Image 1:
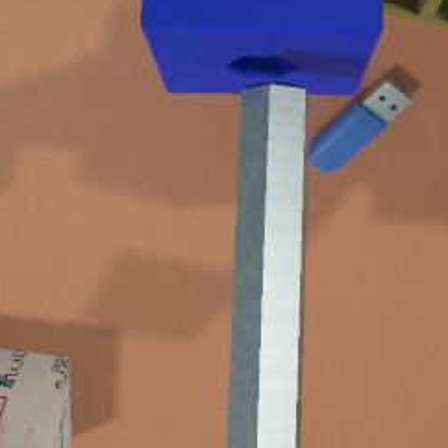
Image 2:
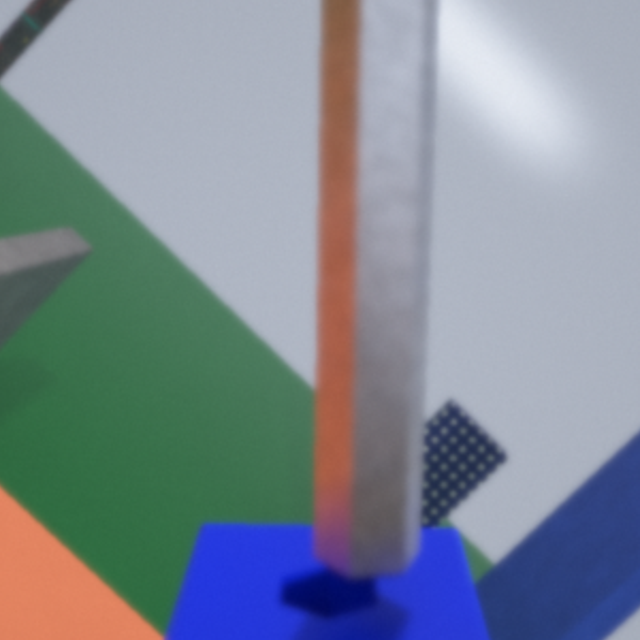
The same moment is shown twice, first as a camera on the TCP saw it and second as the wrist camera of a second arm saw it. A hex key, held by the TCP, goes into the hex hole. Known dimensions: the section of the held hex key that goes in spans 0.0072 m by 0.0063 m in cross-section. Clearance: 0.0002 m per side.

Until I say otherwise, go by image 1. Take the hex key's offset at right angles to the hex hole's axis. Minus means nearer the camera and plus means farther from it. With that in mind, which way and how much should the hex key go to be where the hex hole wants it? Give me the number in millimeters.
+2.5 mm

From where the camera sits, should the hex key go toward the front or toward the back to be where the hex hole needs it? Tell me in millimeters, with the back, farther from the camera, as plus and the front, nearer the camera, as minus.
+2.5 mm

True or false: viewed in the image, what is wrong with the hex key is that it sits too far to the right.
True

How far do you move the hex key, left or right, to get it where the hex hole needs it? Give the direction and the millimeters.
1.5 mm left

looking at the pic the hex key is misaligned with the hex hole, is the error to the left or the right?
to the right
